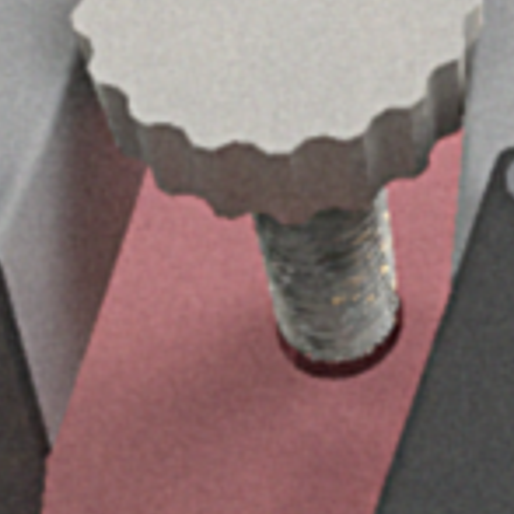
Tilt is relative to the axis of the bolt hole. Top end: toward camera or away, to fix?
away

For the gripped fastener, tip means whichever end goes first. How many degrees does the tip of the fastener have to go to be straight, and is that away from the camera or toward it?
5°, toward the camera

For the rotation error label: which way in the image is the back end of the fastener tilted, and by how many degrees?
Right, 3°

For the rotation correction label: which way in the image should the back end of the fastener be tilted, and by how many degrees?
Left, 3°
